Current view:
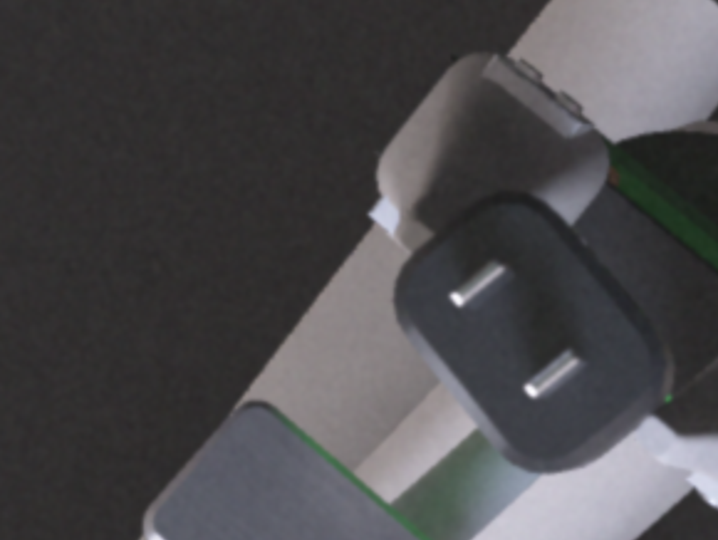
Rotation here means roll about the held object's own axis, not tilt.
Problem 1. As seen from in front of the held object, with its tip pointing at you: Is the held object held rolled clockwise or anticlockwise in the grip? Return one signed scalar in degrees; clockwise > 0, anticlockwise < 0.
11

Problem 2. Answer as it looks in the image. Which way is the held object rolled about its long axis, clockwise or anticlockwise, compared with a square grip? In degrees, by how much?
11° clockwise

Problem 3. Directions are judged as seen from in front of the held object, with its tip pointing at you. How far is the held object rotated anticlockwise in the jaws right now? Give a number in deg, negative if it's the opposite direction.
-11

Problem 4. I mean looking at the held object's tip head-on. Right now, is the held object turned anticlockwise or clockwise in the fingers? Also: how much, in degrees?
11° clockwise
